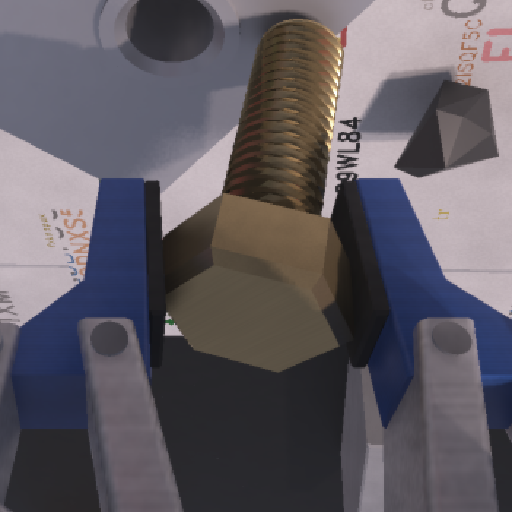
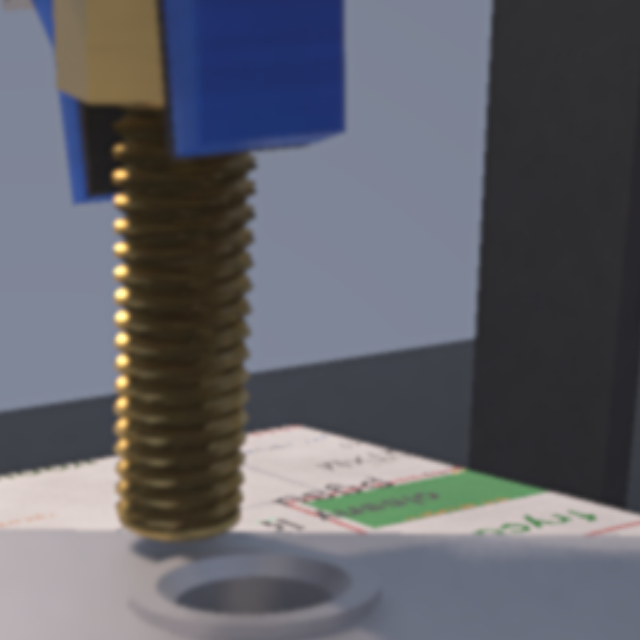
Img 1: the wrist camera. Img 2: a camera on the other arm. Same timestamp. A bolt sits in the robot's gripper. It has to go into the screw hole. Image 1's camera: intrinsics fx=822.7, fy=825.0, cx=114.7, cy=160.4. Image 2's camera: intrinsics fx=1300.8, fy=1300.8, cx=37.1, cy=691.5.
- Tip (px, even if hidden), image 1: [300, 52]
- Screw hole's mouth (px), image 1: [168, 34]
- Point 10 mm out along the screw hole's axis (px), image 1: [164, 69]
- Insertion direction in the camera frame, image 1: [0.13, -0.73, 0.67]
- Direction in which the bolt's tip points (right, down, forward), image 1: [0.27, -0.71, 0.65]
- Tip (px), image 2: [178, 517]
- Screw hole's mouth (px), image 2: [252, 582]
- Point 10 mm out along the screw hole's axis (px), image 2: [251, 491]
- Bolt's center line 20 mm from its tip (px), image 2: [181, 357]
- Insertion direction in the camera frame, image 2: [0.08, 0.92, 0.38]
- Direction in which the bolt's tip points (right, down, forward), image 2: [0.04, 0.86, 0.51]
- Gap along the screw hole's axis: 1.2 mm
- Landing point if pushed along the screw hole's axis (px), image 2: [179, 527]
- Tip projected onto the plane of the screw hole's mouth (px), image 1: [300, 47]
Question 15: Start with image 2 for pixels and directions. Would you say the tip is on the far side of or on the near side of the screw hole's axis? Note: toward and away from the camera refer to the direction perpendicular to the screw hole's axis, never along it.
Far side
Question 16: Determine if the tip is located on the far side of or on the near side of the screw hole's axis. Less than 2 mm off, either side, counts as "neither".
Far side
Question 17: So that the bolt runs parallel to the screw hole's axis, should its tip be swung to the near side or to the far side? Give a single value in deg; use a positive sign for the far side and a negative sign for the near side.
-8
